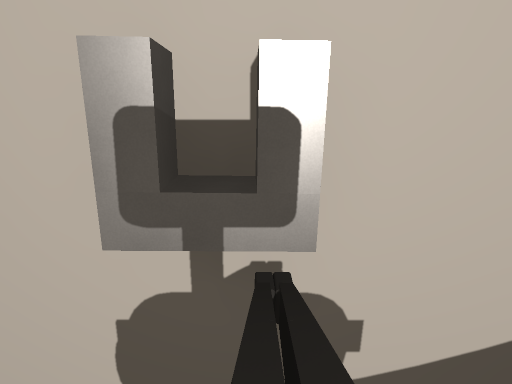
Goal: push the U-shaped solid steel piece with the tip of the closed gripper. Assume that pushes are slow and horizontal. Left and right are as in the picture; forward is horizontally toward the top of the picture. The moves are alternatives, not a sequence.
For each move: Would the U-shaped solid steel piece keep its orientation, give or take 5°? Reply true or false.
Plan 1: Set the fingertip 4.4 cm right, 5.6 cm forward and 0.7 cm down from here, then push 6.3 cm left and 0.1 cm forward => true
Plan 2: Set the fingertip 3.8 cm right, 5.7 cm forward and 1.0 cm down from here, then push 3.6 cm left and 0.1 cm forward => true
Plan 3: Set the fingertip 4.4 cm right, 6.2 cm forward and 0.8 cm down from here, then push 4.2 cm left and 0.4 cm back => true
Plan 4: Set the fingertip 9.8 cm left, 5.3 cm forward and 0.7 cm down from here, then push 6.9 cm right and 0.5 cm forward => true
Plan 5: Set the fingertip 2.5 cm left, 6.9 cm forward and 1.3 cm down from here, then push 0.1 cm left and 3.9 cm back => true
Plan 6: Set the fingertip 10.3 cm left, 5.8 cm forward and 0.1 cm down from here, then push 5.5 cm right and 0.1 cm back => true
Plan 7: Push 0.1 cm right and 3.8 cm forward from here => false
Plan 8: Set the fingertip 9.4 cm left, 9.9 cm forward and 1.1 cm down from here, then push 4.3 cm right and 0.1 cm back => false
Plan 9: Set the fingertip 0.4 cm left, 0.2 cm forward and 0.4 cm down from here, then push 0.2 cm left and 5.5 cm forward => false
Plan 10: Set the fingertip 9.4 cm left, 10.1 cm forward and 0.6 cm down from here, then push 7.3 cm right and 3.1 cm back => false
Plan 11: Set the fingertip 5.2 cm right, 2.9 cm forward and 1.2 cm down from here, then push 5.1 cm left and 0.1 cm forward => false
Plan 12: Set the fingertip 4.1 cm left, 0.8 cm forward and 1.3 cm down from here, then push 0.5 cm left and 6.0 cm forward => false
